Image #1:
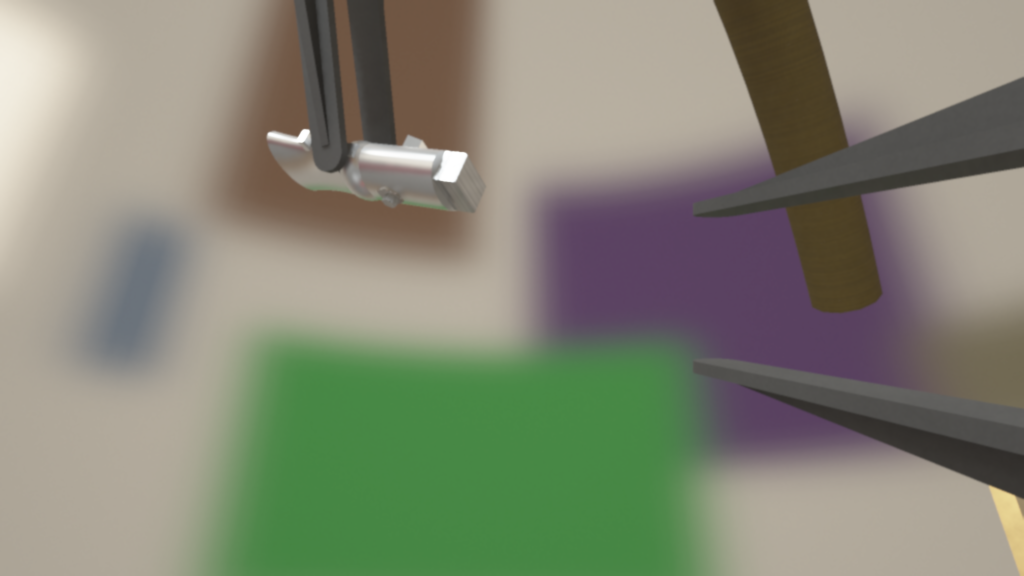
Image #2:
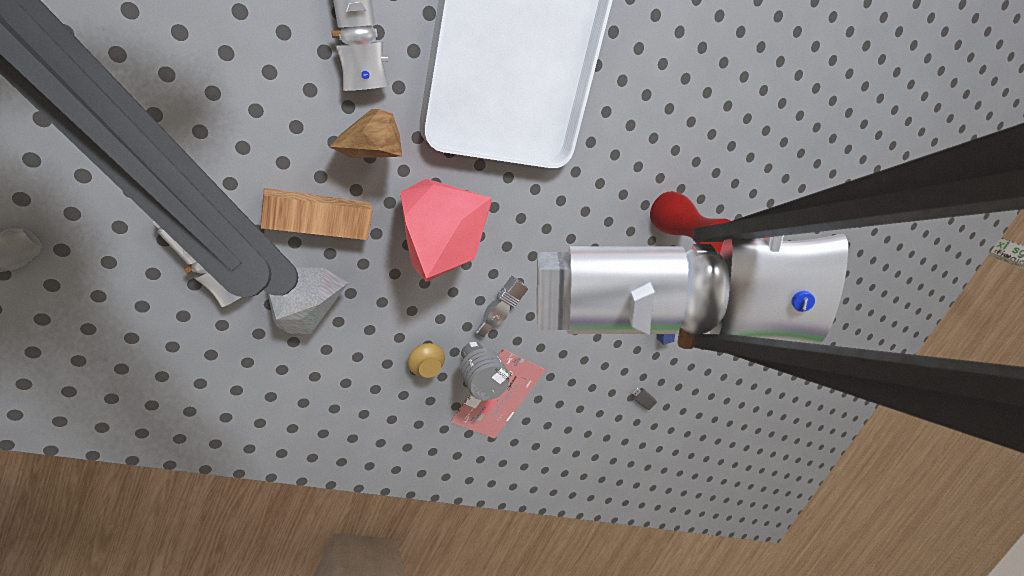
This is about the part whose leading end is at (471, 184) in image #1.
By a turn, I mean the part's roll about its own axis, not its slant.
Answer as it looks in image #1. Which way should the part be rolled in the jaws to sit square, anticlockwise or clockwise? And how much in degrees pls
26.9° anticlockwise

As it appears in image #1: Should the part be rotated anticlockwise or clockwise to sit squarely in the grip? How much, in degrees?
26.9° anticlockwise
